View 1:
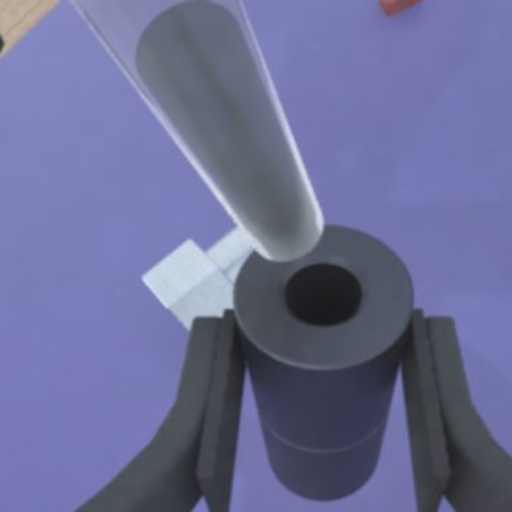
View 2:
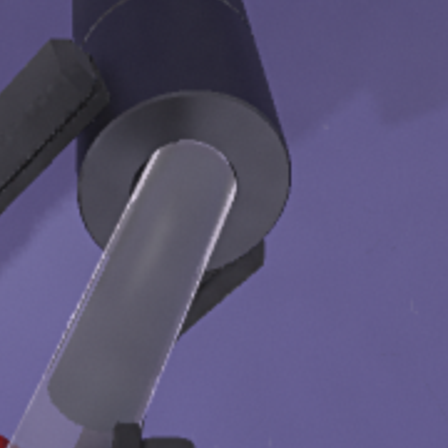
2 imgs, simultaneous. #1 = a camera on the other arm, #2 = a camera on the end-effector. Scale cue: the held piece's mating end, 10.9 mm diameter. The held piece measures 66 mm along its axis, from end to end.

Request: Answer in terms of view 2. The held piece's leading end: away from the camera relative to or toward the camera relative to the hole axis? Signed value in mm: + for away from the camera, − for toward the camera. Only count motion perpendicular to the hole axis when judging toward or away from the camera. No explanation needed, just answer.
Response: -7.0

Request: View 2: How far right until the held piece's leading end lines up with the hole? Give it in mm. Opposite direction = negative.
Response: -1.5

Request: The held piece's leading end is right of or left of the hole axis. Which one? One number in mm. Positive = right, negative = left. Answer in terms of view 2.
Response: +1.5

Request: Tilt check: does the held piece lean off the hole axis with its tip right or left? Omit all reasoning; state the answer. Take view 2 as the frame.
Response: Right

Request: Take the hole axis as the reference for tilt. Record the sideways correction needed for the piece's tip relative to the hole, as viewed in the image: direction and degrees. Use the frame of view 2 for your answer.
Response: Left, 21.6°

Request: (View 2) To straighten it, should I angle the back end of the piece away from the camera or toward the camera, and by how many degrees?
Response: Toward the camera, 2.4 degrees

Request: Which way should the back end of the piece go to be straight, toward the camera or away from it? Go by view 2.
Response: Toward the camera, by 2.4°.

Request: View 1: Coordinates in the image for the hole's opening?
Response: [323, 289]

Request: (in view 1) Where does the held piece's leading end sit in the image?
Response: [287, 228]

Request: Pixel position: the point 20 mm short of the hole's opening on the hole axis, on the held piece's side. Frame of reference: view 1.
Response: [323, 188]

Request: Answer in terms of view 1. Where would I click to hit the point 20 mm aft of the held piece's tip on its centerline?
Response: [246, 155]

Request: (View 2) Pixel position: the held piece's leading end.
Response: [193, 175]

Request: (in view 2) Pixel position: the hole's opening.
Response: [183, 192]

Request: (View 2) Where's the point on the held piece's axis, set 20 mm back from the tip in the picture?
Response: [141, 289]

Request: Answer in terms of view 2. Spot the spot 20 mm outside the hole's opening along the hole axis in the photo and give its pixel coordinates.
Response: [198, 286]

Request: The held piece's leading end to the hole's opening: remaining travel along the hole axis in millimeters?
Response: 7.9 mm

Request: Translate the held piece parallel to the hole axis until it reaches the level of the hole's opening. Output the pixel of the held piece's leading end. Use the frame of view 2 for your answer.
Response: [187, 141]

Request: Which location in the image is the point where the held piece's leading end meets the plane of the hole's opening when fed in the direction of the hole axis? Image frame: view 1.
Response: [289, 264]
